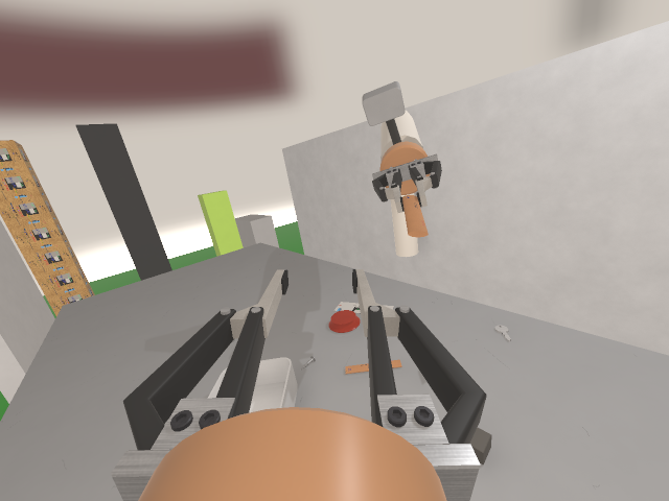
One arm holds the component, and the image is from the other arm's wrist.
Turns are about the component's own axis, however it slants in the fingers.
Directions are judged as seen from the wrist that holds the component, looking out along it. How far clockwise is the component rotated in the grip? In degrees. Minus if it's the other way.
-15.6
